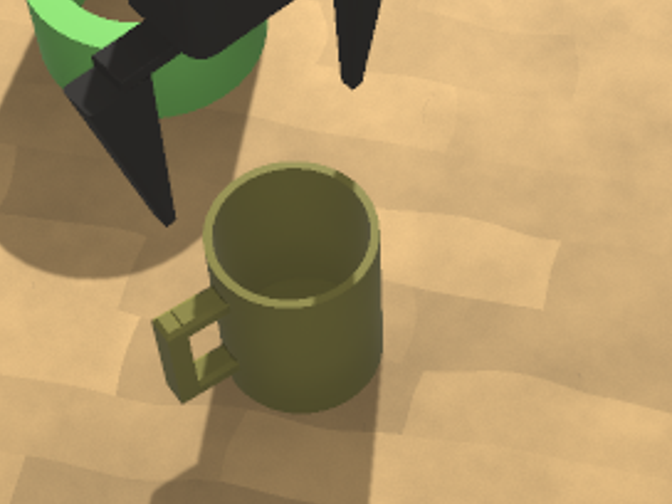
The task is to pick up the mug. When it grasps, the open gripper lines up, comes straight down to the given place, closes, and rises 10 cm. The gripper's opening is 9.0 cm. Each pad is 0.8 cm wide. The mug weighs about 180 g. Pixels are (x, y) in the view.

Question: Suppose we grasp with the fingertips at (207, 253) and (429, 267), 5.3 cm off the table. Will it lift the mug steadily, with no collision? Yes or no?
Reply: Yes
